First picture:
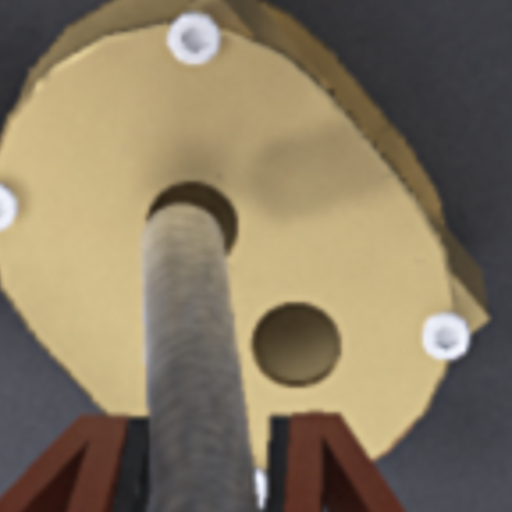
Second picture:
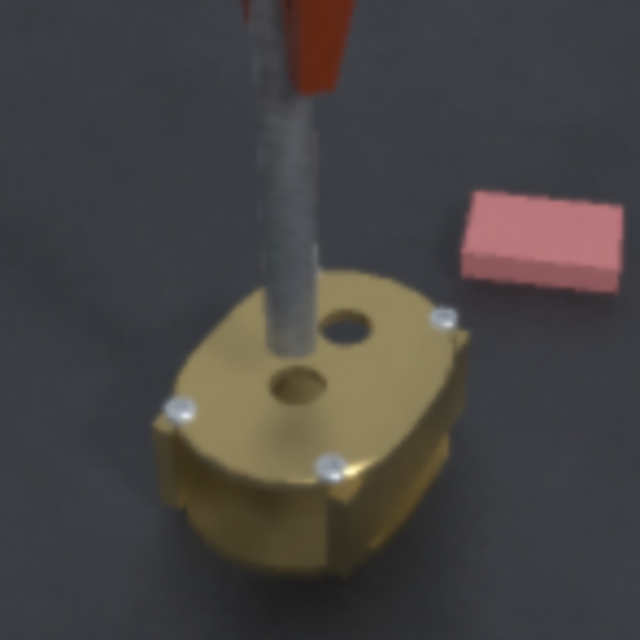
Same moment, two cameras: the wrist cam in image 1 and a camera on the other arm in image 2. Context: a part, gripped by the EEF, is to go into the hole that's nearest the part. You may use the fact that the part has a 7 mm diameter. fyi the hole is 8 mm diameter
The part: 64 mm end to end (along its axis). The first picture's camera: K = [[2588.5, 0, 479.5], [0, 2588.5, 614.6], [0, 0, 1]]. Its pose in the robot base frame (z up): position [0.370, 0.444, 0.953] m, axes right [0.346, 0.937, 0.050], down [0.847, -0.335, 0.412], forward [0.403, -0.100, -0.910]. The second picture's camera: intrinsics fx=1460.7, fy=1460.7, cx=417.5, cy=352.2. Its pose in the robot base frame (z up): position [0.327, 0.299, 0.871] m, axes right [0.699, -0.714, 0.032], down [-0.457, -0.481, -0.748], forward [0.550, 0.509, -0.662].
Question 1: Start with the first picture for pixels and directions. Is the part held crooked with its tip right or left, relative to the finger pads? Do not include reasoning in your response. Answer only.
left
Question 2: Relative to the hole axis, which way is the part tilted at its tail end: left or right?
right
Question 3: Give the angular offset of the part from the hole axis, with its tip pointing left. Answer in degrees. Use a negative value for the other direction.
4.9
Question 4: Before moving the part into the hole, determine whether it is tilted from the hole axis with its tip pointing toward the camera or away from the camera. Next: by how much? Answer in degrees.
toward, 0.6 deg
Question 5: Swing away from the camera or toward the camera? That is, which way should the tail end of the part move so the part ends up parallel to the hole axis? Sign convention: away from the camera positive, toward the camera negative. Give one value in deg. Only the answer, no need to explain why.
-0.6
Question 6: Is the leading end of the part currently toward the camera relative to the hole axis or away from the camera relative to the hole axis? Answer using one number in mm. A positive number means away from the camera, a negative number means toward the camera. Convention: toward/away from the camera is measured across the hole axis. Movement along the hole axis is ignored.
-0.6
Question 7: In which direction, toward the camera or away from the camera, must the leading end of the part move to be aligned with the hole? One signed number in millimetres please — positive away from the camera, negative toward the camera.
0.6
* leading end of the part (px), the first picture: x=182, y=245
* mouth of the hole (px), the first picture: x=192, y=226
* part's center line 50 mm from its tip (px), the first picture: x=203, y=479
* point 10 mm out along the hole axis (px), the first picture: x=186, y=260
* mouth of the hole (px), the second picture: x=297, y=385
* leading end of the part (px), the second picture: x=292, y=344
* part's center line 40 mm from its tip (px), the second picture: x=283, y=66
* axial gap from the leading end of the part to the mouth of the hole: 8.0 mm
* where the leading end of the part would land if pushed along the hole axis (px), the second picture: x=293, y=388
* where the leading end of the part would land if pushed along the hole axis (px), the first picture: x=187, y=218
